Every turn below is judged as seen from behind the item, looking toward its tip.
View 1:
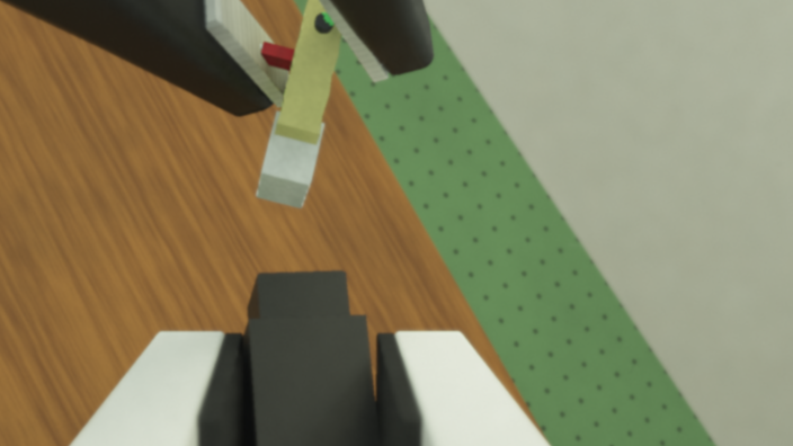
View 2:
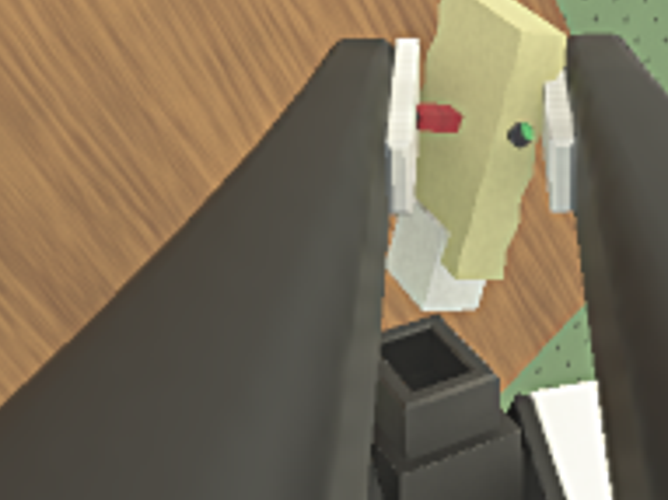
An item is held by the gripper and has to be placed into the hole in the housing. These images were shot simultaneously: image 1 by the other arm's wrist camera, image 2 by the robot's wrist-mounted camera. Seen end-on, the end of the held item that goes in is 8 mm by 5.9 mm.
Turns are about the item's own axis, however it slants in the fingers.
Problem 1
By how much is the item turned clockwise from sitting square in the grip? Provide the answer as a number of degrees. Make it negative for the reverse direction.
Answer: -29.7
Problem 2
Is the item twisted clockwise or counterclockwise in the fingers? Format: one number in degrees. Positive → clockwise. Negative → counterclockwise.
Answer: -29.7
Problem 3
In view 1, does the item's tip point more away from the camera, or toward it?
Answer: toward
